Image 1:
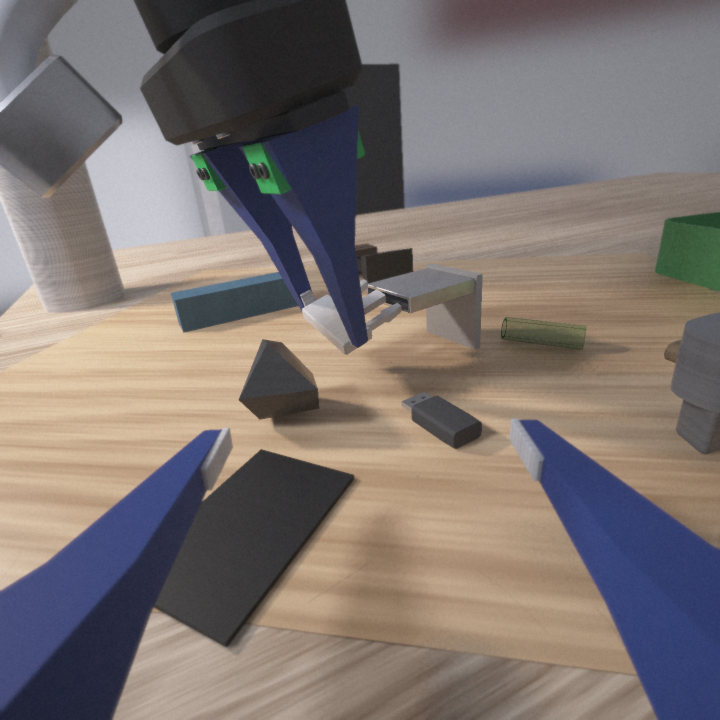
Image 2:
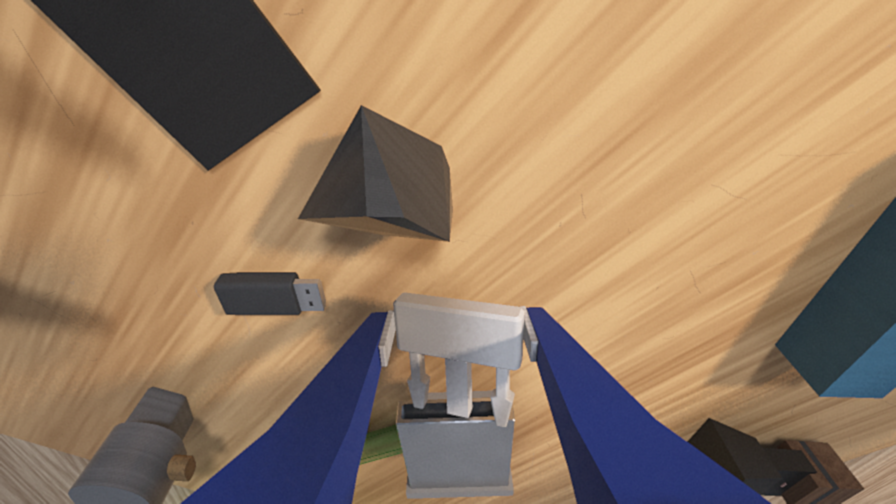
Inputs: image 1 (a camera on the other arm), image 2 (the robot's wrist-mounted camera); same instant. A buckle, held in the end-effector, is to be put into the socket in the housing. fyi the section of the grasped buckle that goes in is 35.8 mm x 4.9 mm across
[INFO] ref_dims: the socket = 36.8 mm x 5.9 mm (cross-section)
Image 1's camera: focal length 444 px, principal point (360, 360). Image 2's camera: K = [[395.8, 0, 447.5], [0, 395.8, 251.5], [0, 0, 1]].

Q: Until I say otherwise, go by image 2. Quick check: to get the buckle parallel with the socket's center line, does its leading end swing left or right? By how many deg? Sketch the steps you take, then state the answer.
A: Leading end at (460, 411)
30 mm back along its center line: (457, 335)
If it were straight, that would be at (457, 353)
The difference has a component of 1.6 px right
At about 3.33 px/mm, that's 1.6 / 3.33 = 0.5 mm
Its tail end leans asin(0.5 / 30) = 1° that way, so its leading end points left
Answer: Right, 1°
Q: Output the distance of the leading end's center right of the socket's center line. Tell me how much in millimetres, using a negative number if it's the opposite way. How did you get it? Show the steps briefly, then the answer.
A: Leading end at (460, 411), socket at (455, 409)
Gap along the axis ≈ 1.9 mm
Pushed straight in, it lands at (460, 414)
Its miss has a component of 5.0 px right
Scale that way ≈ 2.93 px/mm
Offset = 5.0 / 2.93 = 1.7 mm
Answer: 1.7
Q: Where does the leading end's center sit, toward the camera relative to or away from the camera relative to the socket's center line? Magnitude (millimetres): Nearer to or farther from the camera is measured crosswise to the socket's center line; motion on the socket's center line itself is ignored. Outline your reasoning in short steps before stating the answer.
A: Image 2: leading end at (460, 411), socket at (455, 409)
Image 1: leading end at (382, 295), socket at (386, 298)
Let g be the gap along the axis, d the offset away from image 2's camera, and s the offset to the right in image 2
s ≈ 1.7 mm
In image 2 it looks -0.6 mm out along the axis: 0.53 g + 0.85 d - 0.01 s = -0.6
In image 1 it looks 2.1 mm out along the axis: 0.82 g + 0.19 d + 0.54 s = 2.1
Solving: g = 1.9 mm, d = -1.9 mm
Answer: Toward, 1.9 mm
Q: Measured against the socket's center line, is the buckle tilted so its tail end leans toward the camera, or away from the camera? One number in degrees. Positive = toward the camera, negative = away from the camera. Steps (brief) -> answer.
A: Leading end at (460, 411)
30 mm back along its center line: (457, 335)
If it were straight, that would be at (457, 353)
The difference has a component of 20.2 px away from the camera
At about 2.6 px/mm, that's 20.2 / 2.6 = 7.8 mm
Its tail end leans asin(7.8 / 30) = 15° that way, so its leading end points toward the camera
Answer: -15
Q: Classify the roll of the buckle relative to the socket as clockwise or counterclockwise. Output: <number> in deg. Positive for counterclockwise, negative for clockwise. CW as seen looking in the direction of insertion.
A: -19
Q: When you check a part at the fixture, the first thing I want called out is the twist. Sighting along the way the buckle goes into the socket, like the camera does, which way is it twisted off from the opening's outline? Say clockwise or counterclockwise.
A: clockwise
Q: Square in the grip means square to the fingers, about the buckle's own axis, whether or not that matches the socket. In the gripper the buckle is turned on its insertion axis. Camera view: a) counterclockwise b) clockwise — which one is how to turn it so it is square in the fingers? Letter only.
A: a
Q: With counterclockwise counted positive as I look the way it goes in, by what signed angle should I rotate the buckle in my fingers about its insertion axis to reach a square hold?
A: 19°
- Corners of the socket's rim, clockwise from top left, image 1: (367, 287), (407, 299), (408, 310), (368, 296)
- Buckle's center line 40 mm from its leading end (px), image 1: (324, 330)
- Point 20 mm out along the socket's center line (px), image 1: (357, 306)
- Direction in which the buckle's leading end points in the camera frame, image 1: [0.78, -0.52, 0.35]
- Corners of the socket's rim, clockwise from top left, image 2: (402, 403), (507, 400), (509, 416), (400, 419)
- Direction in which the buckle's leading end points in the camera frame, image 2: [0.04, 0.93, 0.36]
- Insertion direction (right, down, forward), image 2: [0.05, 0.80, 0.59]
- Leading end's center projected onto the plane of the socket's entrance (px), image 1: (384, 294)
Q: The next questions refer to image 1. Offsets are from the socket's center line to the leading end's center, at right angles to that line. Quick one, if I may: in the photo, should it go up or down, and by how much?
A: Down, 2.4 mm
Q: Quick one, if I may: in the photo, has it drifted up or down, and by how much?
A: Up, 2.4 mm
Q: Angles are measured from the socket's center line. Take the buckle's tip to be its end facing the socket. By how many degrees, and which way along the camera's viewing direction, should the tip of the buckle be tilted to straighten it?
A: 6° away from the camera
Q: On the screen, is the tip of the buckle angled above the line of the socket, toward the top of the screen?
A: Yes
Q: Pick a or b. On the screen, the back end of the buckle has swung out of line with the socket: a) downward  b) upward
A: a
